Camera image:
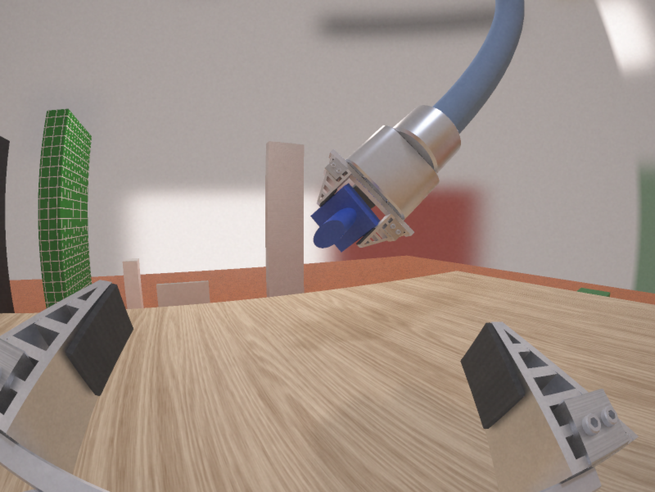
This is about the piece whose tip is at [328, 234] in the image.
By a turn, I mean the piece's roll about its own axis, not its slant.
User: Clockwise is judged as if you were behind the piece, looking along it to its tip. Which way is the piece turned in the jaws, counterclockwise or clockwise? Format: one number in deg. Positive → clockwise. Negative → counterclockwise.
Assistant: -4
